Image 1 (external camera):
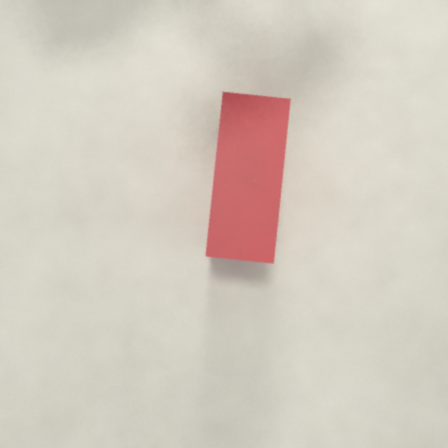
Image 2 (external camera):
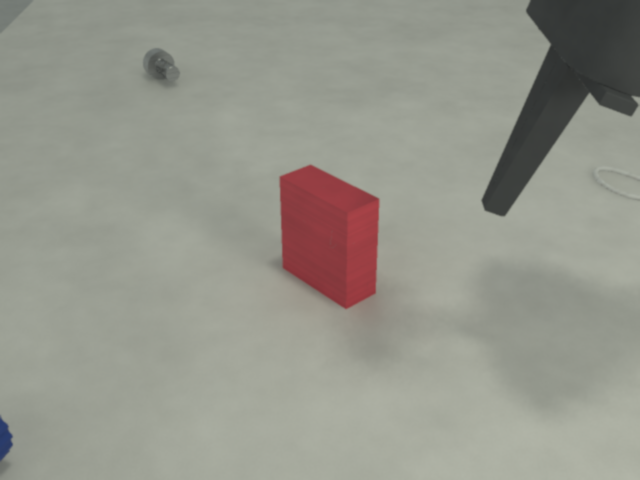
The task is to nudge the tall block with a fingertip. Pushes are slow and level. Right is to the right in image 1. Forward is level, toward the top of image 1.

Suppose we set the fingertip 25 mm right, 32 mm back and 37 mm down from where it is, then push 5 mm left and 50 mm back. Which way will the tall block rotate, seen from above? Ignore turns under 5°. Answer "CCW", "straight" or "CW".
straight
